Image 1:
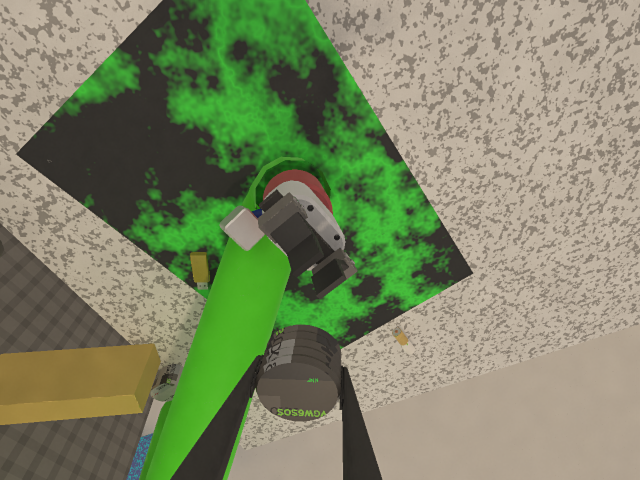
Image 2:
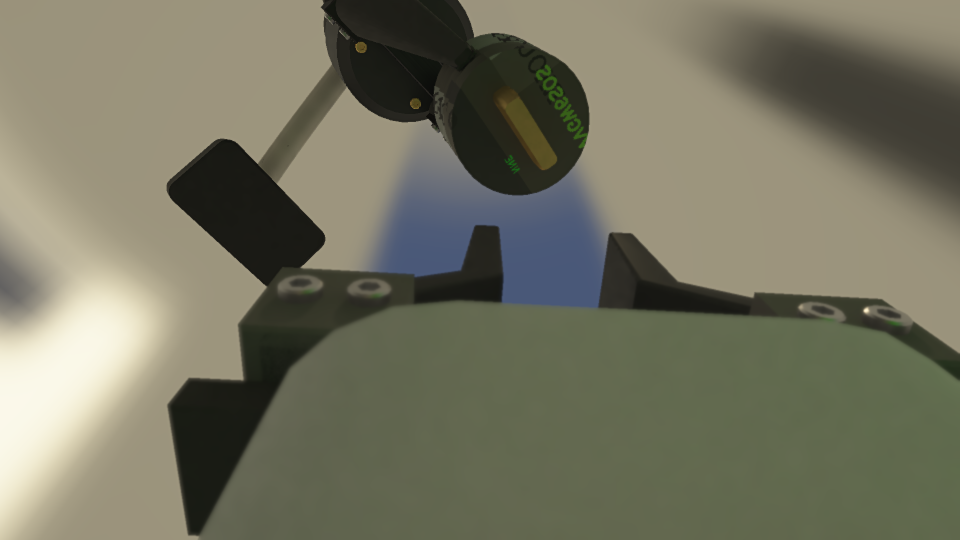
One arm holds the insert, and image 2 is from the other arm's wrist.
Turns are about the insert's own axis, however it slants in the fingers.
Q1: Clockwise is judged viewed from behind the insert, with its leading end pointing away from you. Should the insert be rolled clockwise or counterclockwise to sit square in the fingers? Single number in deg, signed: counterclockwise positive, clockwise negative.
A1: -7
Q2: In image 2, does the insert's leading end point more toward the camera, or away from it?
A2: Toward
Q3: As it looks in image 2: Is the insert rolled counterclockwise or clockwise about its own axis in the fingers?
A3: Clockwise
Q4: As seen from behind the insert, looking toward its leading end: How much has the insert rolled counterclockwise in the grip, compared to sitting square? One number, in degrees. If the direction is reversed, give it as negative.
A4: 7
